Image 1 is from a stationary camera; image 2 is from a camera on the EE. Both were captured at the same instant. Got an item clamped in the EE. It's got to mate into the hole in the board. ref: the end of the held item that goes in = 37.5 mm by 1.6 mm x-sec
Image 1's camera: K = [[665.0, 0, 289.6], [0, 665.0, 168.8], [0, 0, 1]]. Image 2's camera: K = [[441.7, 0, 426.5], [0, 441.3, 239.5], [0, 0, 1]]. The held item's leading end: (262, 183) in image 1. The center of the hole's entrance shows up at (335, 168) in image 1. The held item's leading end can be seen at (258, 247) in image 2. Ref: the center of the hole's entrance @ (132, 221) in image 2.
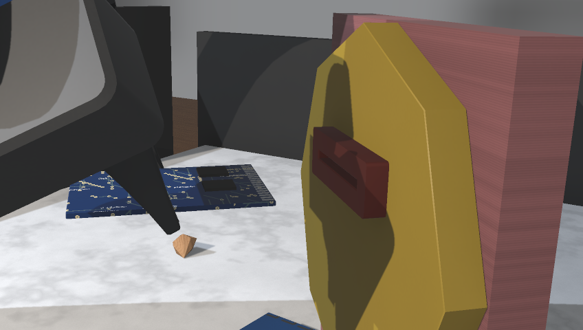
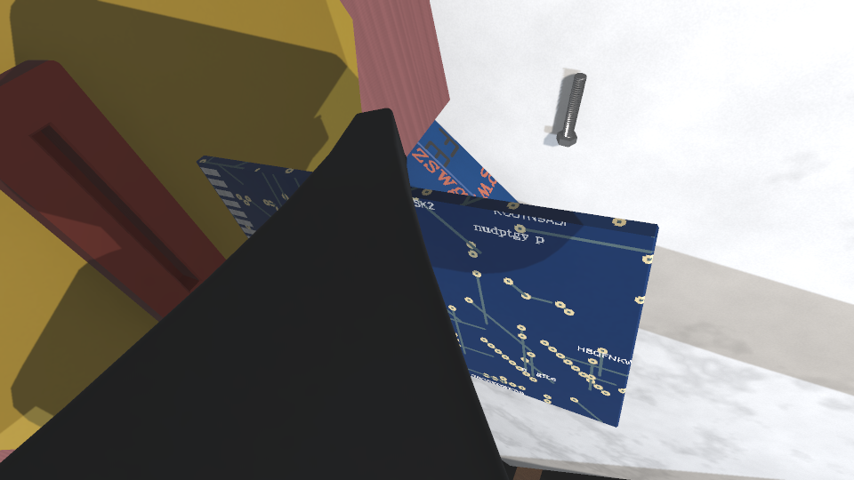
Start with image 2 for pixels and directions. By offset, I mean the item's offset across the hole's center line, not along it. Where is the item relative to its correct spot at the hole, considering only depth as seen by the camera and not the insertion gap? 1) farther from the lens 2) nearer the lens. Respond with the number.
1

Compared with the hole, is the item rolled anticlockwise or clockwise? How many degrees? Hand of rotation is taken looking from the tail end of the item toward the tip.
Clockwise, 3°

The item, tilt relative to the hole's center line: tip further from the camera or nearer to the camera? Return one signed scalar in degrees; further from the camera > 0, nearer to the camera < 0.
0
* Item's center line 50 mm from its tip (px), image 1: (104, 191)
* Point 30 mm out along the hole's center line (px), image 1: (244, 172)
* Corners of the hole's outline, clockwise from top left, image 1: (318, 150), (356, 180), (356, 189), (318, 158)
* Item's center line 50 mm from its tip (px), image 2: (542, 326)
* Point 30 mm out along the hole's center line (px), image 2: (245, 256)
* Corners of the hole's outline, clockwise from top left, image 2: (32, 136), (50, 125), (200, 281), (190, 291)
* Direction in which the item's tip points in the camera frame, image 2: [-0.87, -0.18, 0.46]
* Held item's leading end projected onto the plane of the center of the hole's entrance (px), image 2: (179, 225)
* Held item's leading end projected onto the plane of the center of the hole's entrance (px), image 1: (328, 180)
